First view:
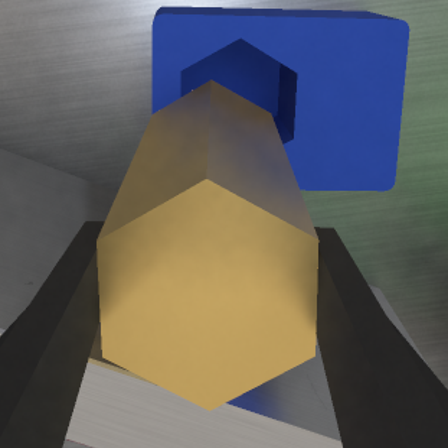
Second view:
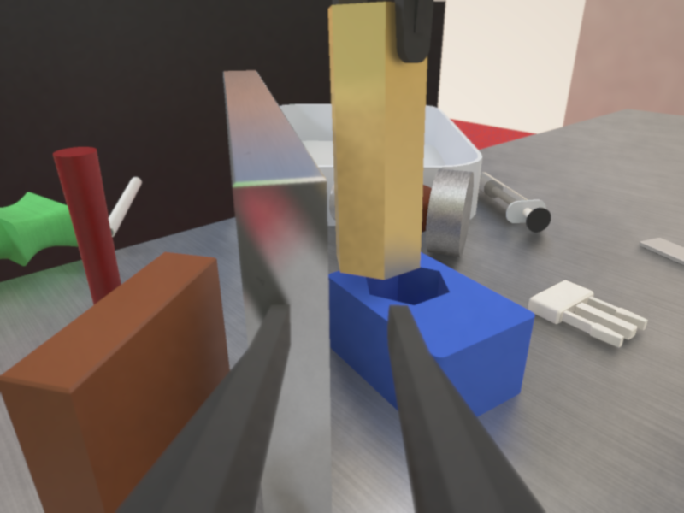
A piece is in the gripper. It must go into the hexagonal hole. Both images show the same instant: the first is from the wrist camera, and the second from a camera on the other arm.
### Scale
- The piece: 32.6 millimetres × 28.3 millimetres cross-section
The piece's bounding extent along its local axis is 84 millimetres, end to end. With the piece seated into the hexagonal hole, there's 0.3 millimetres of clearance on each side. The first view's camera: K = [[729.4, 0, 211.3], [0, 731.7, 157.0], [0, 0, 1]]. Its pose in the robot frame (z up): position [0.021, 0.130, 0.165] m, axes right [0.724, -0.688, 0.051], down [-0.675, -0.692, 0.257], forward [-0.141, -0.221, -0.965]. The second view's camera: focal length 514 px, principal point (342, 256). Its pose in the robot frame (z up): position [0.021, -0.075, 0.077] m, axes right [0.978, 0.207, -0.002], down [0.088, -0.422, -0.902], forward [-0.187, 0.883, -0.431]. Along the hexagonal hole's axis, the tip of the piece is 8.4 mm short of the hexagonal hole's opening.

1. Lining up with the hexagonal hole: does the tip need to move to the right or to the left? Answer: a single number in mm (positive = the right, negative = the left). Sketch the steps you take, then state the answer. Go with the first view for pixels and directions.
Tip at (212, 147), hexagonal hole at (238, 105)
Gap along the axis ≈ 8.4 mm
Pushed straight in, it lands at (210, 139)
Its miss has a component of 27.7 px to the left
Scale that way ≈ 3.98 px/mm
Offset = 27.7 / 3.98 = 7.0 mm
So: 7.0

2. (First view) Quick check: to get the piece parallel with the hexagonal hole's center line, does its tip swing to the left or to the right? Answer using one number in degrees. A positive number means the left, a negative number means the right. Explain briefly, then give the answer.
Tip at (212, 147)
50 mm back along its center line: (210, 214)
If it were straight, that would be at (226, 217)
The difference has a component of 16.6 px to the left
At about 5.71 px/mm, that's 16.6 / 5.71 = 2.9 mm
Its back end leans asin(2.9 / 50) = 3° that way, so its tip points to the right
So: 3

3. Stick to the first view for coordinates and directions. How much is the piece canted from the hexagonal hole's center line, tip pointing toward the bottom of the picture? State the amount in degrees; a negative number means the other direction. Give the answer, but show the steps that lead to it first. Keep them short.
Tip at (212, 147)
50 mm back along its center line: (210, 214)
If it were straight, that would be at (226, 217)
The difference has a component of 2.3 px toward the top of the picture
At about 5.42 px/mm, that's 2.3 / 5.42 = 0.4 mm
Its back end leans asin(0.4 / 50) = 0° that way
So: 0

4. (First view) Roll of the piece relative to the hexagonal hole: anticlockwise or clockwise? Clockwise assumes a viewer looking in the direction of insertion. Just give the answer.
anticlockwise

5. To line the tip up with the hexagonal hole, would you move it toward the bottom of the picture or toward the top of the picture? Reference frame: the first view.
up

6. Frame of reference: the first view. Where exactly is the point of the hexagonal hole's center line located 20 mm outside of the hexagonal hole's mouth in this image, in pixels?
(245, 122)

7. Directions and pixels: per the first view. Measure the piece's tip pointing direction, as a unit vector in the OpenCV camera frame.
[0.01, -0.25, 0.97]

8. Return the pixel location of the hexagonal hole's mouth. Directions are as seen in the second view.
(406, 282)

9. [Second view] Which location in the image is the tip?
(376, 260)

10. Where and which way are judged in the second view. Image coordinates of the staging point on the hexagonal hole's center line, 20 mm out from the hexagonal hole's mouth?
(408, 232)

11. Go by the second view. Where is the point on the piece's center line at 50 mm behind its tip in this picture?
(376, 120)

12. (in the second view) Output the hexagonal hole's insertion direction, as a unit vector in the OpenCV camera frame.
[0.00, 0.90, 0.43]

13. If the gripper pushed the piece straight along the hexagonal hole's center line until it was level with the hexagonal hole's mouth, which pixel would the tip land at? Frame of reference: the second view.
(376, 281)

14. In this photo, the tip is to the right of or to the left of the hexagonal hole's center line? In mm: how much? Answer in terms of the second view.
left, 11.0 mm

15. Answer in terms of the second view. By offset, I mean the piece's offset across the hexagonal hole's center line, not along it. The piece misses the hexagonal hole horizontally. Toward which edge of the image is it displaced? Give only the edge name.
left
